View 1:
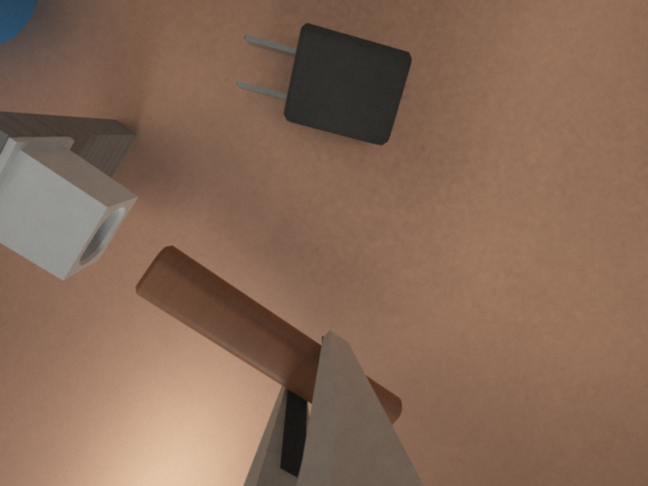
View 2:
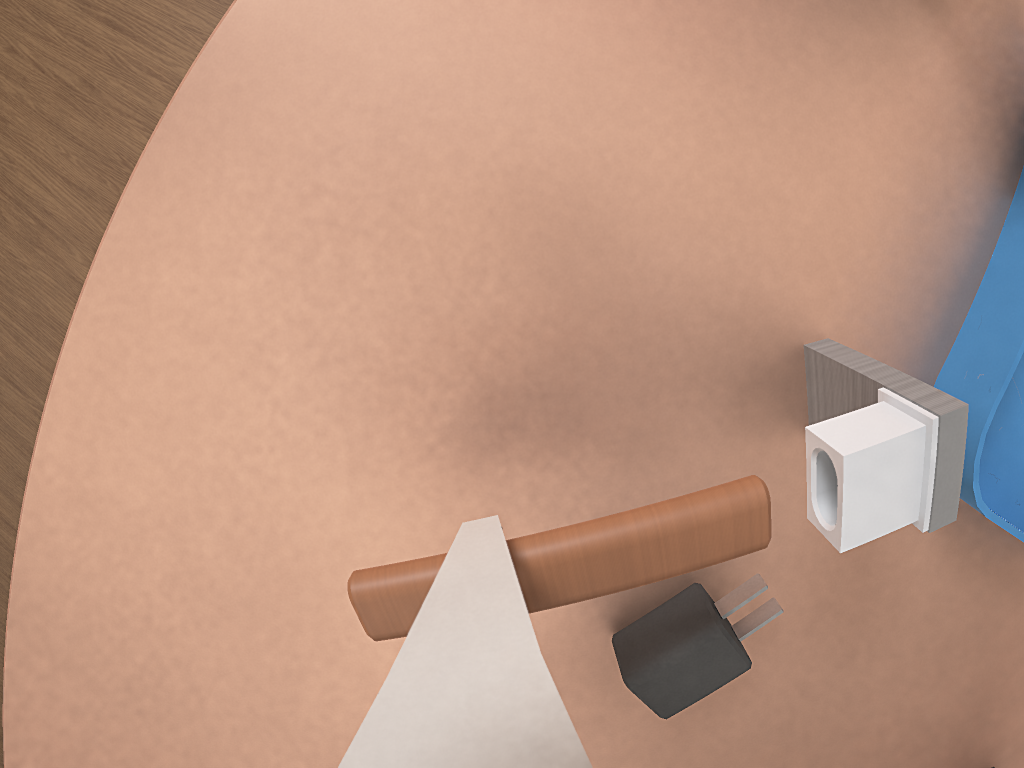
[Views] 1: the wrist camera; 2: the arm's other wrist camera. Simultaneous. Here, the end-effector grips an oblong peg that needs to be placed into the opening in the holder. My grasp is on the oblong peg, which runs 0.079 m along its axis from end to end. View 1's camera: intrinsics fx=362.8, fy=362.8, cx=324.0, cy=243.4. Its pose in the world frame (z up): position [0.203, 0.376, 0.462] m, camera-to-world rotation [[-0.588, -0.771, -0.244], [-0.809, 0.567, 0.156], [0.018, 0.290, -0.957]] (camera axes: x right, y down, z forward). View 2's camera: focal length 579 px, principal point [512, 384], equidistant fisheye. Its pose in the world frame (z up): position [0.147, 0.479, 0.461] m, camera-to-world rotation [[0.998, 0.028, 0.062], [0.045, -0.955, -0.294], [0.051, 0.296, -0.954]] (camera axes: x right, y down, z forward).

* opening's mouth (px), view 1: [102, 236]
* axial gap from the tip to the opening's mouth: 13.4 mm
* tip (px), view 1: [151, 267]
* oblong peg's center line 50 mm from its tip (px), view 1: [308, 369]

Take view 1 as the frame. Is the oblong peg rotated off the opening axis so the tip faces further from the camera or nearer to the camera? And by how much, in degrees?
0°

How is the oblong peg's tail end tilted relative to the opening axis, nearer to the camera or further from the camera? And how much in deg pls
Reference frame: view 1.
0°
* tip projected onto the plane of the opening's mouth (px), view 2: [823, 490]
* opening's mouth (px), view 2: [823, 490]
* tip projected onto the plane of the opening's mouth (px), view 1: [102, 236]
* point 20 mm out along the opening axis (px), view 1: [173, 281]
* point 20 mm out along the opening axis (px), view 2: [733, 520]
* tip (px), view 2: [764, 510]
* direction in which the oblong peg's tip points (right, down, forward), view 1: [-0.79, -0.58, -0.19]
